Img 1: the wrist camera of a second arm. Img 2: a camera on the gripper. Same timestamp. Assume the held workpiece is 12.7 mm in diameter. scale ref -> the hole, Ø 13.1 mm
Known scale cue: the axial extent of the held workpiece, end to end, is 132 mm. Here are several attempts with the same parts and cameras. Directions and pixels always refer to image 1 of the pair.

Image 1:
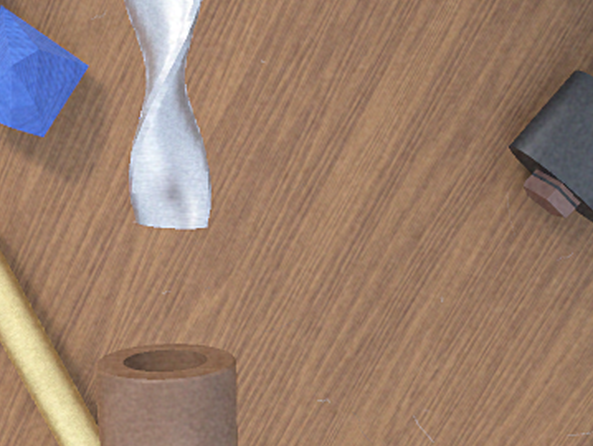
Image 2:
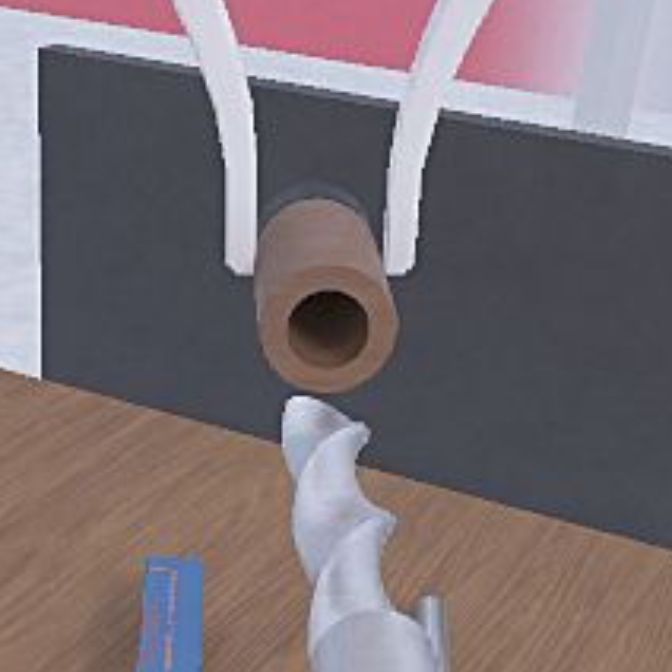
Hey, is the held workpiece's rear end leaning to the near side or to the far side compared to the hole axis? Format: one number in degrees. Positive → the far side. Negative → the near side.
-5
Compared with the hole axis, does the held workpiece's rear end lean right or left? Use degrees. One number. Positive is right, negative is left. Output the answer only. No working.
0
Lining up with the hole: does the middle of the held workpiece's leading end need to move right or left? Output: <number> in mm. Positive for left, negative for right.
1.8
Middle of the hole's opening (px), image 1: (165, 360)

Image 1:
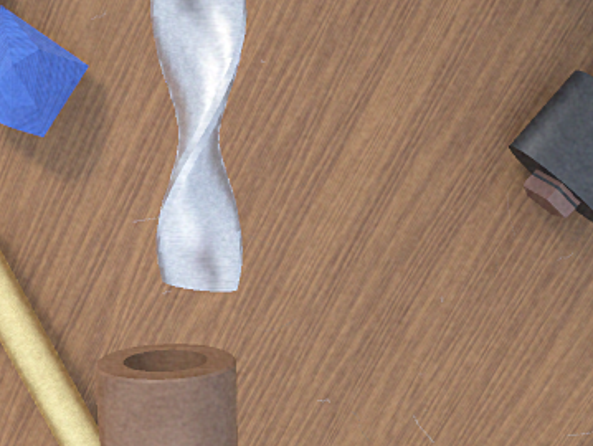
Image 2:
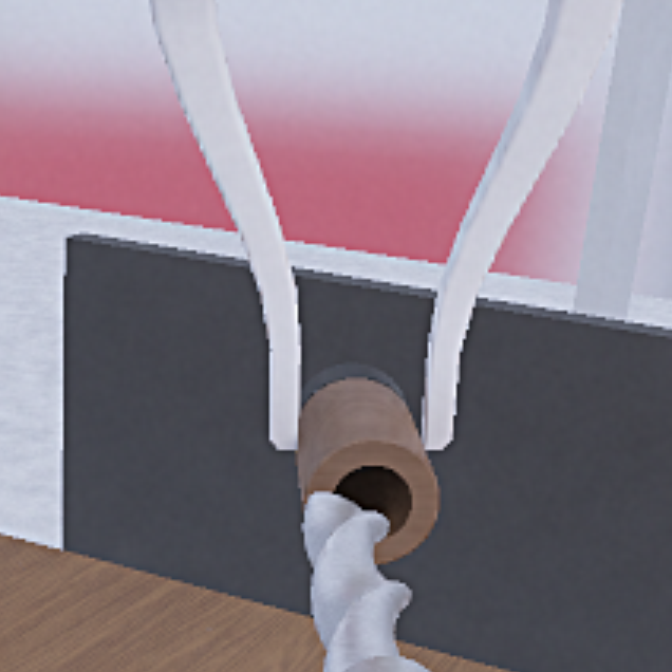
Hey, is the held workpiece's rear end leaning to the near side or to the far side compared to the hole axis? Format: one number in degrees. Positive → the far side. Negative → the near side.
-6
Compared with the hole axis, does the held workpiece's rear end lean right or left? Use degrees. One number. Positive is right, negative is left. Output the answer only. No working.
1
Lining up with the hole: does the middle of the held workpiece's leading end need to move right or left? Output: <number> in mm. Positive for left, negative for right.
5.5
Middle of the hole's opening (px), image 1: (165, 360)

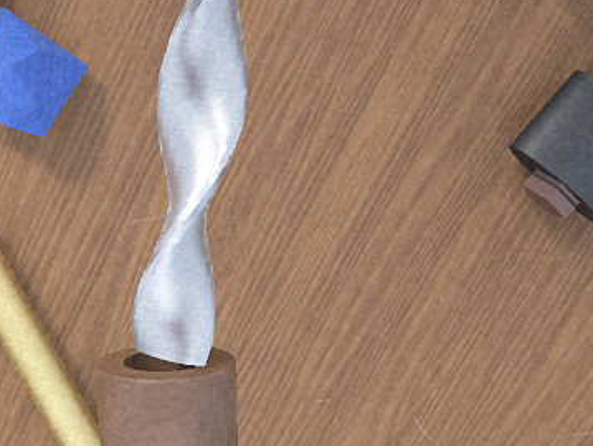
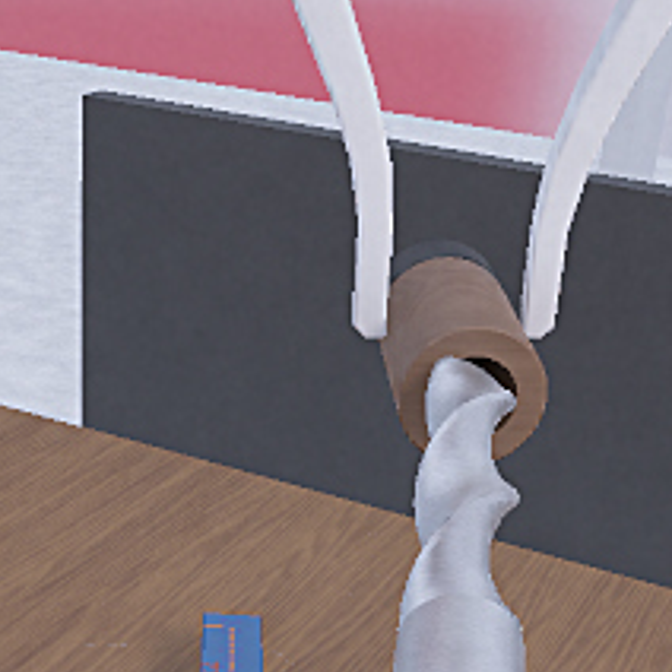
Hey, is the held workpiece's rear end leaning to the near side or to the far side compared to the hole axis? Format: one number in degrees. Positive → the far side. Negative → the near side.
0
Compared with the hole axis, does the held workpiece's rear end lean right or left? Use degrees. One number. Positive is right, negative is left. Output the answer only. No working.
9
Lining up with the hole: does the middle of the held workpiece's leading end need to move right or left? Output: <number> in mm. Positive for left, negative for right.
0.6
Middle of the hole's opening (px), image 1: (165, 360)

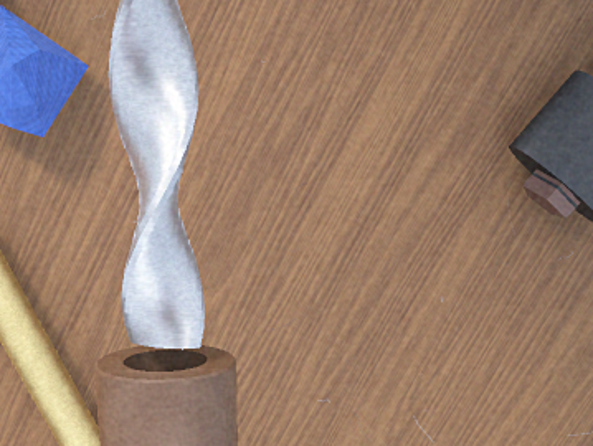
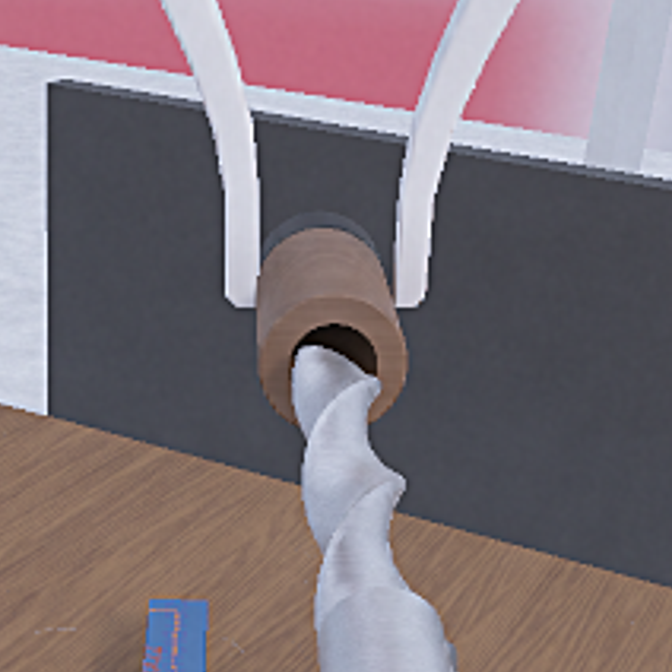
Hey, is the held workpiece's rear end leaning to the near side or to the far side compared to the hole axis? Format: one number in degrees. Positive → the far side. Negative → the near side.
0
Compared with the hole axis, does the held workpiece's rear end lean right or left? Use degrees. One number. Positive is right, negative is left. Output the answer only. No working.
0
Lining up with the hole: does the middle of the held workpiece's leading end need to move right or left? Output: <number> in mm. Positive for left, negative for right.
0.0
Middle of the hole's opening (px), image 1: (165, 360)

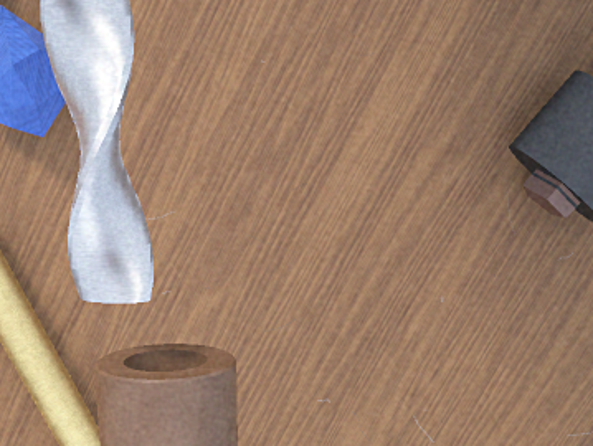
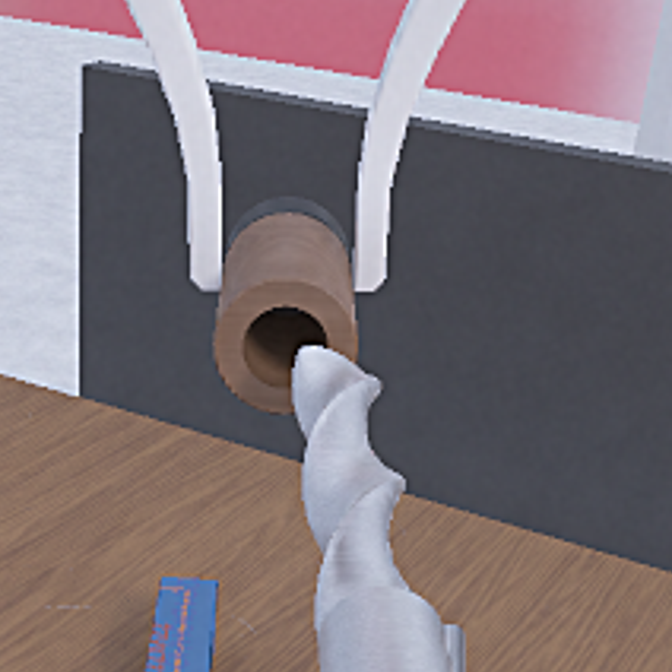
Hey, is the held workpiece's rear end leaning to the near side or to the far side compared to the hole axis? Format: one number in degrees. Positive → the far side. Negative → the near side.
-1
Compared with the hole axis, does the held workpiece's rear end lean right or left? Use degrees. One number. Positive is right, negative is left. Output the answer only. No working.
-2
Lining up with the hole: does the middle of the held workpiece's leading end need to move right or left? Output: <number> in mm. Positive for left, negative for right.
-7.2
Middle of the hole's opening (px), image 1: (165, 360)
